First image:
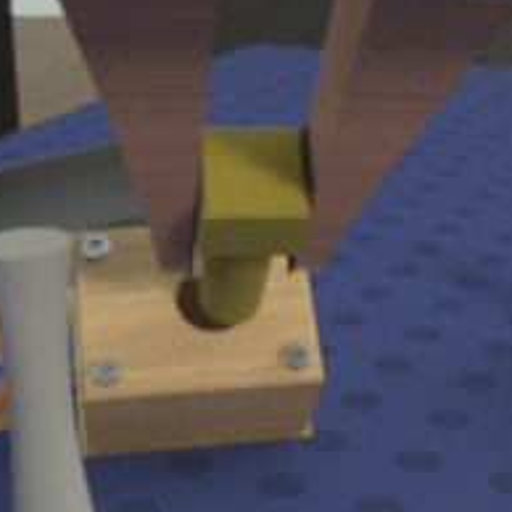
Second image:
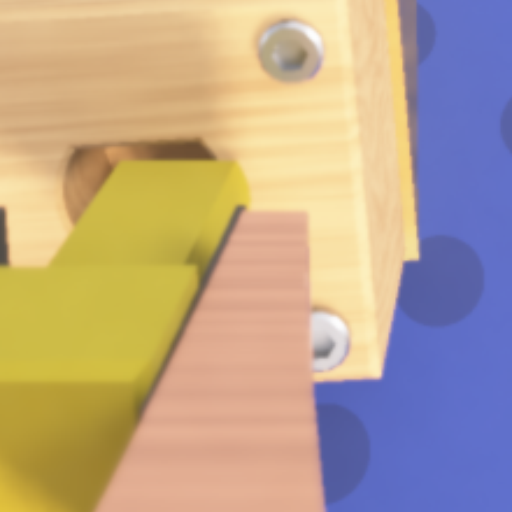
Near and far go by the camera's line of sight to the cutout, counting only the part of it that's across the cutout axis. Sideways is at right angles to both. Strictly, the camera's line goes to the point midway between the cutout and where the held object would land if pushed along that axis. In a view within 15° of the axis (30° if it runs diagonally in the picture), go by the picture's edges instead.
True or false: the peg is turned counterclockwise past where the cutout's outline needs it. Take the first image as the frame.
False
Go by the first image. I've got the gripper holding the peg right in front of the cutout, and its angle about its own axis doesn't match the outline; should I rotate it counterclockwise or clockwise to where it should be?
Rotate it 3° counterclockwise.
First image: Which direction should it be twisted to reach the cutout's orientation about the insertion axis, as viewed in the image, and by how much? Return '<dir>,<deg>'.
counterclockwise,3
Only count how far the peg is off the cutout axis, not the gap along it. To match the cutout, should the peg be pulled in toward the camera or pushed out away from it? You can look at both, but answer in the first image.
Pulled in
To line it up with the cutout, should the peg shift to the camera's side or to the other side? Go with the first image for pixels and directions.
the camera's side
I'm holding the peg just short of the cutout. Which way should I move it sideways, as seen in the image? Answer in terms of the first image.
Left.
